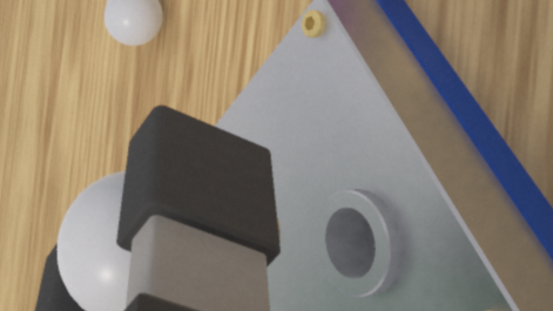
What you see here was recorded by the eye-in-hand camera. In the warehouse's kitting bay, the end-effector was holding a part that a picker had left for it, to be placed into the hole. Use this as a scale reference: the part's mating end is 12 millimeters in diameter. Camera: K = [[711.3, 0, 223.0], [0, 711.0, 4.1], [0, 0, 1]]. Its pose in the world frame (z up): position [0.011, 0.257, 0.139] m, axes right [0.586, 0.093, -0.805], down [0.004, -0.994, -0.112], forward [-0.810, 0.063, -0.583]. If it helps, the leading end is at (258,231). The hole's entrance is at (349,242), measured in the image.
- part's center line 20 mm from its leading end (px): (162,241)
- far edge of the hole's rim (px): (325,244)
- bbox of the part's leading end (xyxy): [236, 197, 282, 267]
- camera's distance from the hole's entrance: 14.9 cm
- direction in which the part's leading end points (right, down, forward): [0.76, 0.13, 0.63]
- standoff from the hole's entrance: 26.7 mm

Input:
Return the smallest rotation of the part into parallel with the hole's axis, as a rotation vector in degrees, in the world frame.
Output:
[1, -4, 0]

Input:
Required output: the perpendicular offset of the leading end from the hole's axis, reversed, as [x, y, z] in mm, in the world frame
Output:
[-3.9, -5.1, 0.0]

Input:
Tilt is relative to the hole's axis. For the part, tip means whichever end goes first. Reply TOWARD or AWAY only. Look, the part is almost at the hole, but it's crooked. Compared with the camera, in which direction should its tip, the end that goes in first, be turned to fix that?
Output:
TOWARD

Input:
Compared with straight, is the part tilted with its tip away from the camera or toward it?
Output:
It's tilted with its tip away from the camera.

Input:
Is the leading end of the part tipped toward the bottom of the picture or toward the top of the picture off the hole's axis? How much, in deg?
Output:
0°

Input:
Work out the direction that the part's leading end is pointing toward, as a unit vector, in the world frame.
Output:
[-0.07, -0.01, -1.00]

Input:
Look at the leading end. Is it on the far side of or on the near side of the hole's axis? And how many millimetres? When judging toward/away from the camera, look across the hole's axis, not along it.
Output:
5.3 mm to the near side
